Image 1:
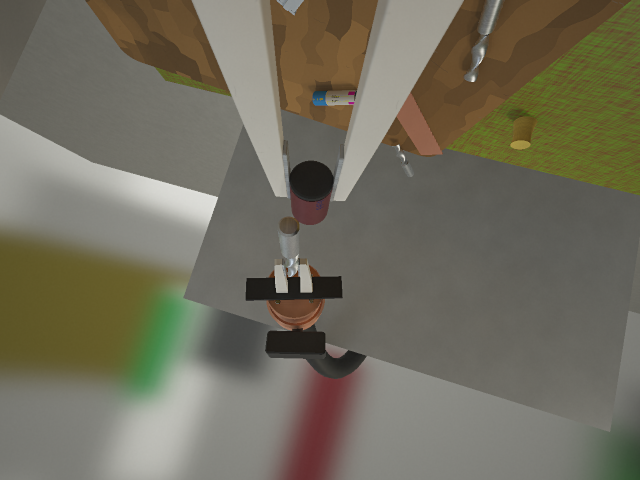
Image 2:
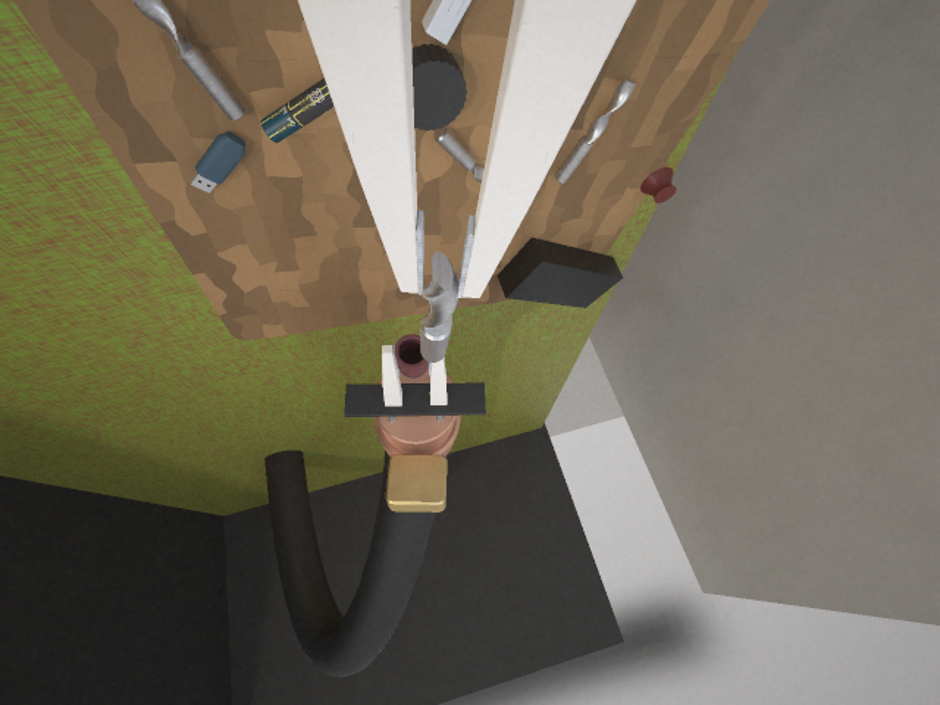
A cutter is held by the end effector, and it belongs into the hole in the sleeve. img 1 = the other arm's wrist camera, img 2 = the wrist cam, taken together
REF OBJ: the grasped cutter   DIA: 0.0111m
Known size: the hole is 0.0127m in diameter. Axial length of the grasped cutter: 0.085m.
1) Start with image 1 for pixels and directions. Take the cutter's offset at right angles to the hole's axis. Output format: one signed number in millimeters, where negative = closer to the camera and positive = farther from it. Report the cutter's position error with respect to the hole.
-2.8
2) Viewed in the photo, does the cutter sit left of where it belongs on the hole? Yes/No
Yes
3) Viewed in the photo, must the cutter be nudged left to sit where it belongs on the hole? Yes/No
No
